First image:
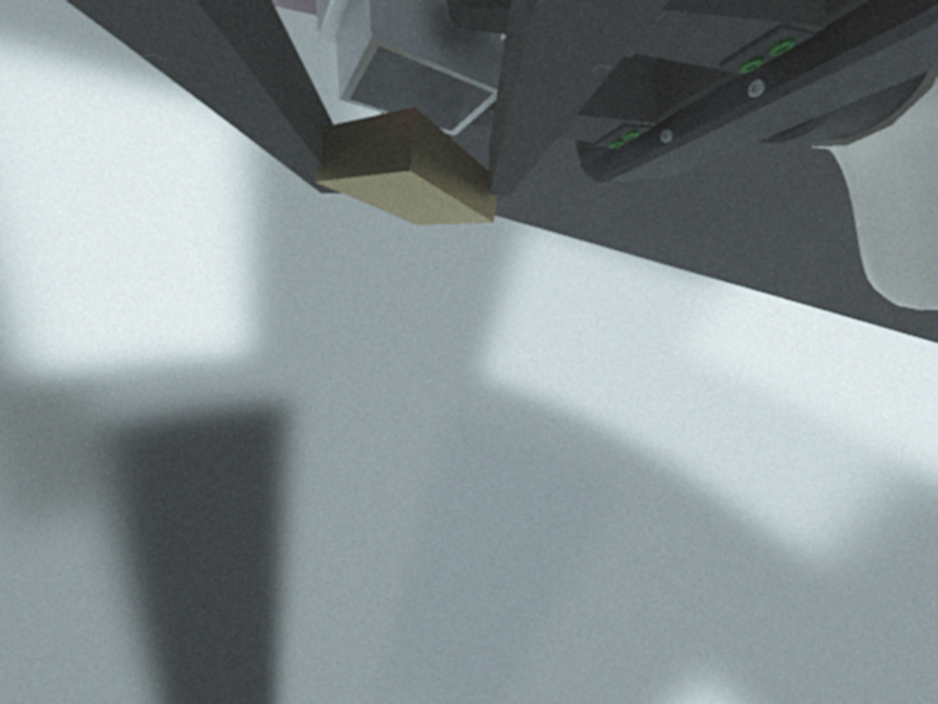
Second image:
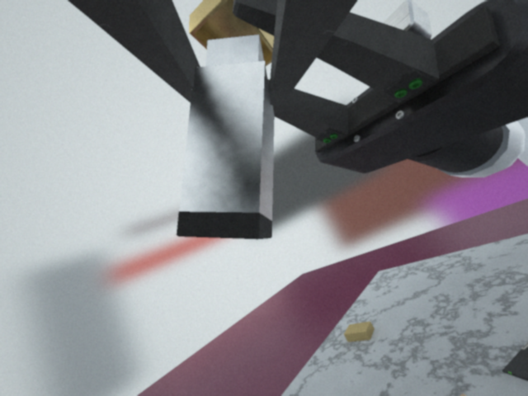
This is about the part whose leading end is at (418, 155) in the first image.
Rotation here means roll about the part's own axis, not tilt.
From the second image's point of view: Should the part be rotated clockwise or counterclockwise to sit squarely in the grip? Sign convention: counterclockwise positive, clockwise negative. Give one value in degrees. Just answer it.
31
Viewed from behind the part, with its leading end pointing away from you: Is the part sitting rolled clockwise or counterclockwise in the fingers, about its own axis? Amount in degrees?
Counterclockwise, 31°
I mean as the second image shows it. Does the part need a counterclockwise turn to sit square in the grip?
Yes
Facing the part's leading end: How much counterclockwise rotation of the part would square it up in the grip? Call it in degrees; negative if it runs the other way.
31
